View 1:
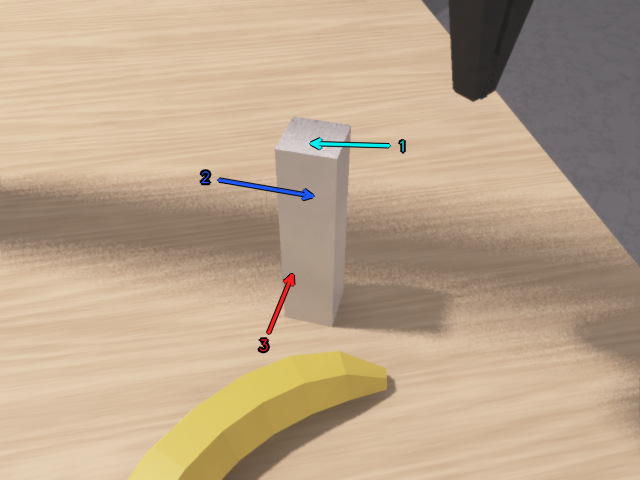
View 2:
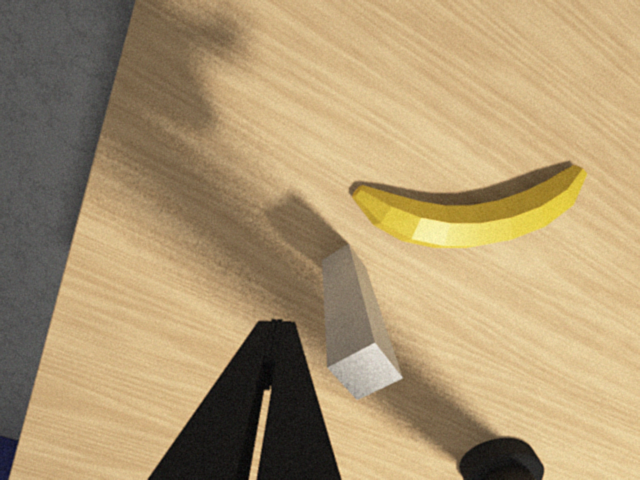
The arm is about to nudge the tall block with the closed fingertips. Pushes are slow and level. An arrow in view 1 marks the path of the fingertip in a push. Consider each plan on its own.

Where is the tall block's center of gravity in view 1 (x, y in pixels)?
(314, 231)

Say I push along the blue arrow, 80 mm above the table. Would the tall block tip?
Yes

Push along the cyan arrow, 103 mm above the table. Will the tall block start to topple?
Yes
